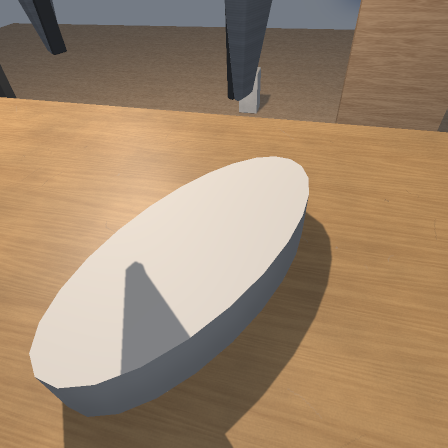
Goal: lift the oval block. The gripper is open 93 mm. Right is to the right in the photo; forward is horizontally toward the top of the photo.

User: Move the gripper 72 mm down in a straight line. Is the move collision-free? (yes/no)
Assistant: yes
